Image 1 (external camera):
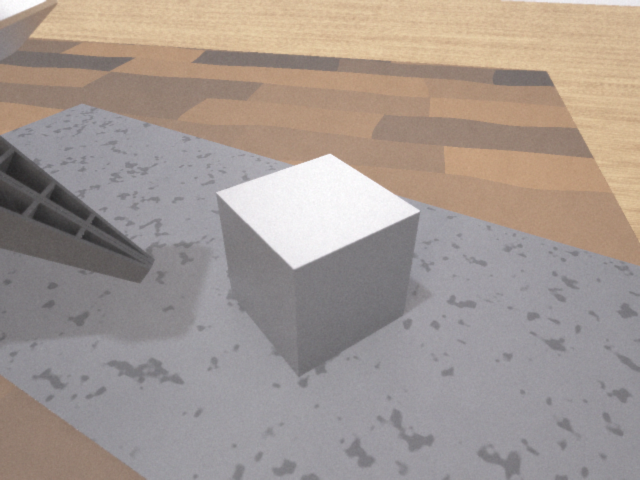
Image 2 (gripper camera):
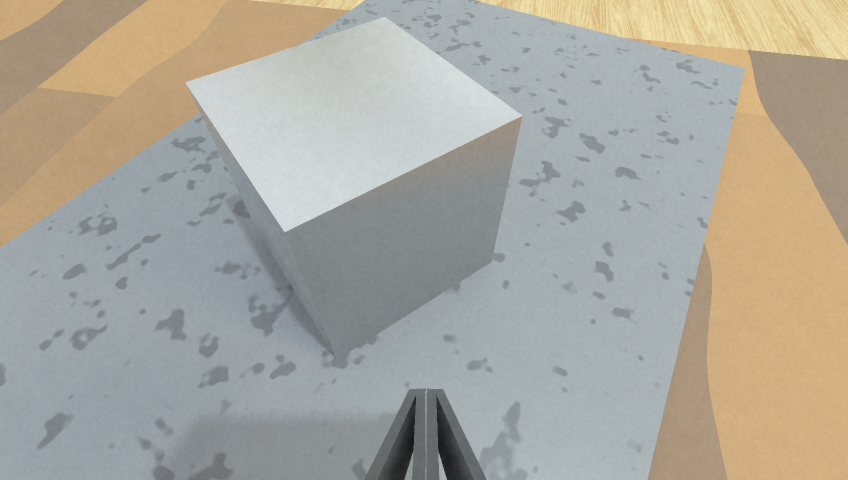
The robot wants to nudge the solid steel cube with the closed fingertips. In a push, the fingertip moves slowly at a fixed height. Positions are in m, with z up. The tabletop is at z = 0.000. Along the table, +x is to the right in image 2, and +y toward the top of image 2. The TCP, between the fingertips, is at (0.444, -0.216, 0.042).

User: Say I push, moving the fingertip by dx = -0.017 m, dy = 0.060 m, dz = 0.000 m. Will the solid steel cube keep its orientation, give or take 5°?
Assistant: Yes

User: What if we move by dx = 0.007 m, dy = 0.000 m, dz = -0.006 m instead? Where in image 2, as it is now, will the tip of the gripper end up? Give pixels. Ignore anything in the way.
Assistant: (457, 420)

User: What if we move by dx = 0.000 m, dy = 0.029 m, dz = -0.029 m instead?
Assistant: (425, 338)

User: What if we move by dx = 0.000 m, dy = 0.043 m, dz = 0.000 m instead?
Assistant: (425, 239)

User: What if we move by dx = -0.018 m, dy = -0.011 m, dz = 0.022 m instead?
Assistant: (303, 445)
